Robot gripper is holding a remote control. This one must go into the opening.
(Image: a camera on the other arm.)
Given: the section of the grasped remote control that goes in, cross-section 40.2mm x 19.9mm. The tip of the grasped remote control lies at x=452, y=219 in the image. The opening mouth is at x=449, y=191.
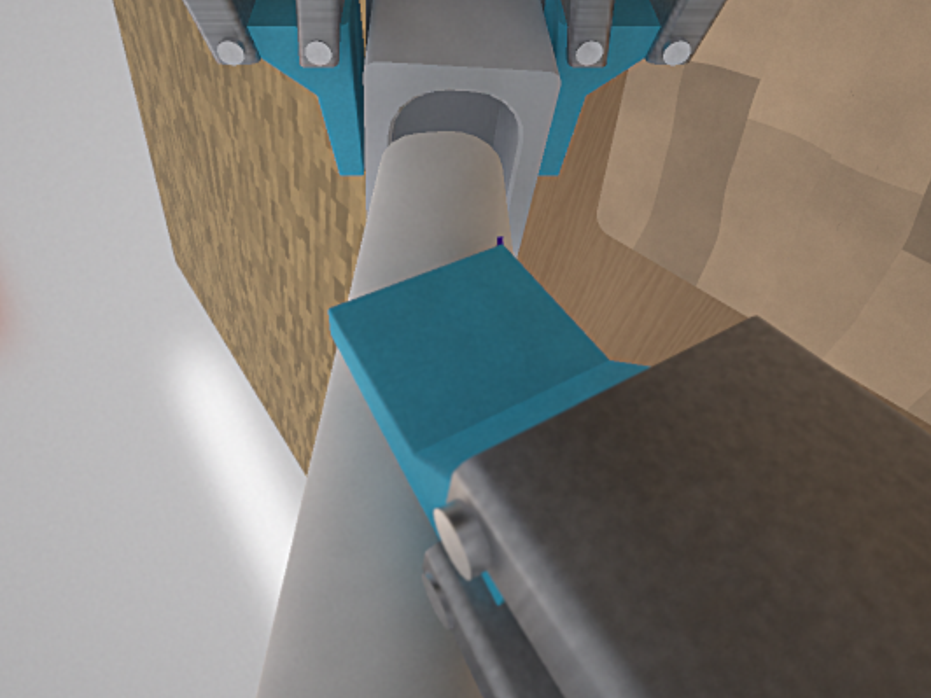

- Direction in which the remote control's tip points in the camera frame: [0.11, -0.81, 0.58]
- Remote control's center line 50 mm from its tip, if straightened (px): x=463, y=497
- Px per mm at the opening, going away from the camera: 3.9

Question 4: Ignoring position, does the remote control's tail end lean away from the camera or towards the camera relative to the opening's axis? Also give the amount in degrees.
Away, 4°

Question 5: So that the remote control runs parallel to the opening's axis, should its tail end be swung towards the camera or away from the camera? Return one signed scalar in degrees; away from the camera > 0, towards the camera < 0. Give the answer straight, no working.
-4
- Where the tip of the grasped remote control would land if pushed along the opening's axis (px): x=451, y=174

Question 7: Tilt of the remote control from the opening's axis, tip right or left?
Right

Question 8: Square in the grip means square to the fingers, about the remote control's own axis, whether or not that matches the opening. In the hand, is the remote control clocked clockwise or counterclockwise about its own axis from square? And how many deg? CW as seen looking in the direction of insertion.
Counterclockwise, 14°

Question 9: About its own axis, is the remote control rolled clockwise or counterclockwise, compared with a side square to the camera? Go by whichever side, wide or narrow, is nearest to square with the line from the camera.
Counterclockwise
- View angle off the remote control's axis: 48°
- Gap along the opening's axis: 12 mm

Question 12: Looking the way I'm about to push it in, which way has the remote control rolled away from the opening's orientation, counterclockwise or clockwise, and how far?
Counterclockwise, 14°.

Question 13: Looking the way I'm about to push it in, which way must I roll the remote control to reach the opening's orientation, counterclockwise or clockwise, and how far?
Clockwise, 14°.
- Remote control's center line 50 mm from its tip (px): x=417, y=504

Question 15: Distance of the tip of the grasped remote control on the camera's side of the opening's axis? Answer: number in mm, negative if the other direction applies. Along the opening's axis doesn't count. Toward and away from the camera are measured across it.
+4

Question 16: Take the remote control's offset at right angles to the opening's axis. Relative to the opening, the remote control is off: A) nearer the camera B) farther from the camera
A
